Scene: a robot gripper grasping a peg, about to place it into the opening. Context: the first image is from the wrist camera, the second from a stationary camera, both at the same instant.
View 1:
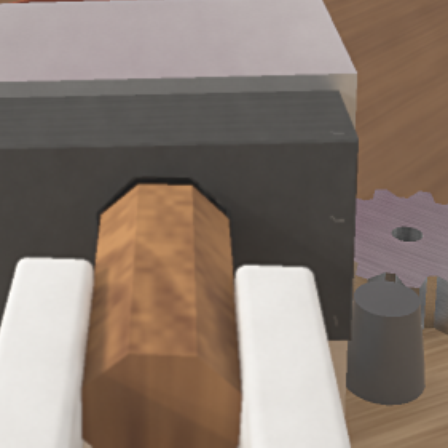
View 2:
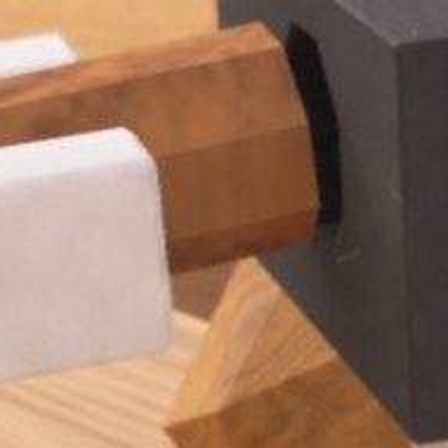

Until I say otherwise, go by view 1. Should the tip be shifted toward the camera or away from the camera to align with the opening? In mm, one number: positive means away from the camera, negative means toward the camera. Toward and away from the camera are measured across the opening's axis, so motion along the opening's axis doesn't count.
+0.9

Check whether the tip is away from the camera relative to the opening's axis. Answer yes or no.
no

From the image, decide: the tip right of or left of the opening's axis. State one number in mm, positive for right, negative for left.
0.0

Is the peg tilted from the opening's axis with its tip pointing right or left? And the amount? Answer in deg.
left, 0.4 deg

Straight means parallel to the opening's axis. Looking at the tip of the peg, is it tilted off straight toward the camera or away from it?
Toward

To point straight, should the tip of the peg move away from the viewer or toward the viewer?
away

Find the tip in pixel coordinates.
[164, 238]

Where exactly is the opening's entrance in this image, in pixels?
[164, 236]

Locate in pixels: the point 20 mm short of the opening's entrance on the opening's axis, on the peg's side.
[161, 313]

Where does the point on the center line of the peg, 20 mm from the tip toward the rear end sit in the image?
[162, 329]

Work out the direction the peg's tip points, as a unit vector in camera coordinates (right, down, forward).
[0.05, -0.43, 0.90]

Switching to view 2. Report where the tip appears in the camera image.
[285, 133]

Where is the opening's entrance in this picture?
[310, 139]

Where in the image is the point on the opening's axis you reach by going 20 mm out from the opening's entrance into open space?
[92, 168]

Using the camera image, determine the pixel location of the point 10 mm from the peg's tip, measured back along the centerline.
[177, 157]

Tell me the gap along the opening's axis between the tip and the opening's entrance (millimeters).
2.3 mm

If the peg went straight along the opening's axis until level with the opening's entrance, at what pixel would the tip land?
[309, 130]

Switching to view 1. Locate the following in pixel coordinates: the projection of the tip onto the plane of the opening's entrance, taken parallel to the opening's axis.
[164, 230]

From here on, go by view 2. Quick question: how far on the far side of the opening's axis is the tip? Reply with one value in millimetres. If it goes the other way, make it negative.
-0.3

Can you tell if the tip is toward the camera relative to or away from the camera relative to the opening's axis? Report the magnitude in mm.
toward, 0.3 mm
